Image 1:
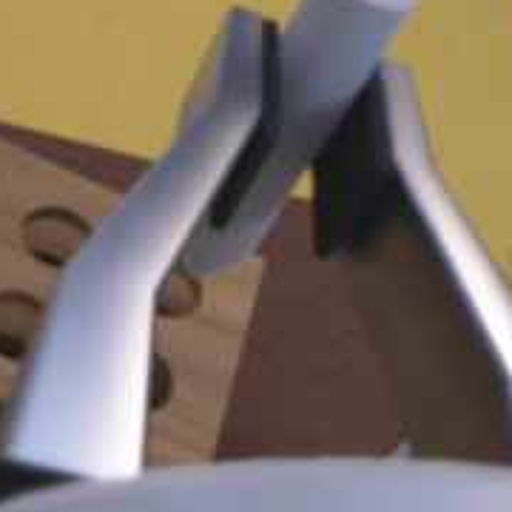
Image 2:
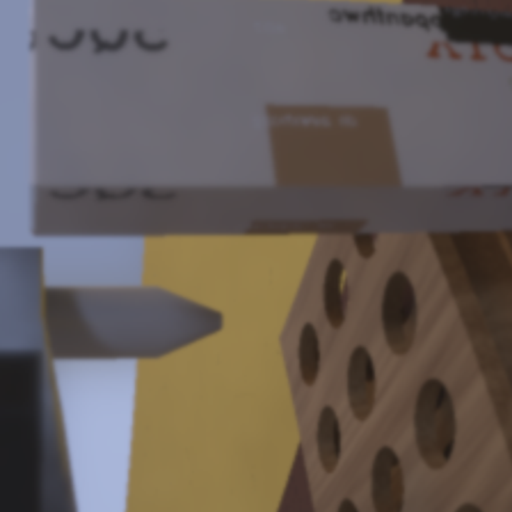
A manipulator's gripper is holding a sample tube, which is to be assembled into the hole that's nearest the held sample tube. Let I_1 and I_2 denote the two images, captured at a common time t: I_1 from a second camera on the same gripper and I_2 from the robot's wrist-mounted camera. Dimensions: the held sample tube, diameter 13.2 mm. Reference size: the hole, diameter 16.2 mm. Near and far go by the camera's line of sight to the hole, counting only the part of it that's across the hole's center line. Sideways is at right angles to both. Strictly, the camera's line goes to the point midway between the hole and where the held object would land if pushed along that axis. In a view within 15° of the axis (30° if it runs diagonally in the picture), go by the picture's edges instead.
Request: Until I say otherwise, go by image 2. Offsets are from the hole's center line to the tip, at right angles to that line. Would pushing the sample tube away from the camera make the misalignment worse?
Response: Yes
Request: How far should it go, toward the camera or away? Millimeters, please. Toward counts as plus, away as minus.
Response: +1.0 mm
